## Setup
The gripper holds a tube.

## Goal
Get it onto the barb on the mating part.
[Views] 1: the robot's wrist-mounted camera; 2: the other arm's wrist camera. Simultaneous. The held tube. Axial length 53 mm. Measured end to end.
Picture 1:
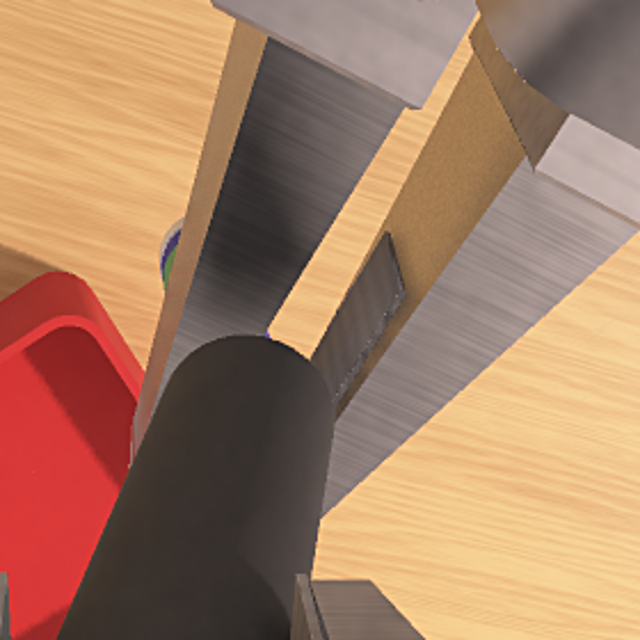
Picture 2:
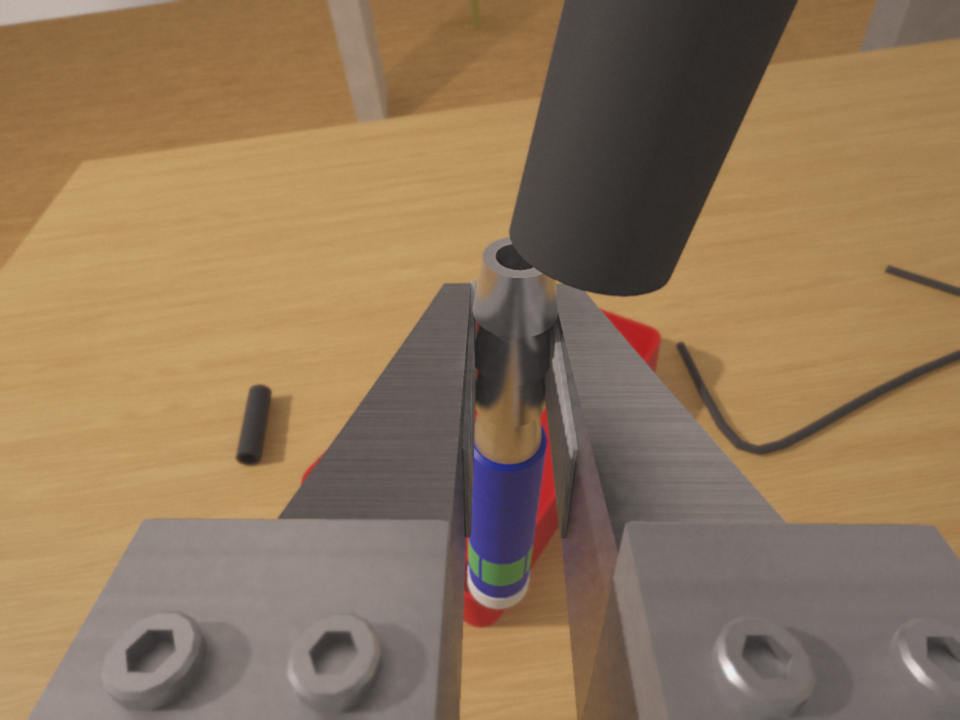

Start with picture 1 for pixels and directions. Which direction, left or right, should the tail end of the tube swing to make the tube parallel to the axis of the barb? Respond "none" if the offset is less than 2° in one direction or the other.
Right

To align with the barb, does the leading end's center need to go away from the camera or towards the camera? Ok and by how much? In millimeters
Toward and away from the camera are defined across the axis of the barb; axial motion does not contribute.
10.2 mm away

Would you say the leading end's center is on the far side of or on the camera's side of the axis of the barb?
Camera's side
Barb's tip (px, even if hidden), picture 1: (250, 498)
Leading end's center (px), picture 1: (247, 419)
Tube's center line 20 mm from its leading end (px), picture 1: (214, 532)
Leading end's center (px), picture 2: (589, 251)
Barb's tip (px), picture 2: (518, 256)
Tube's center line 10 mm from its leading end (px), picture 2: (629, 134)
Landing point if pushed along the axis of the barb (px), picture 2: (579, 310)
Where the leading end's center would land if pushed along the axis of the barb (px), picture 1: (240, 389)

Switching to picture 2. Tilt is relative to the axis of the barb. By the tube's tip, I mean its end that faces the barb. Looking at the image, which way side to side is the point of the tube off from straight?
Left

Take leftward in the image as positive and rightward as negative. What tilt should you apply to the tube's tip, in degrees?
-10°
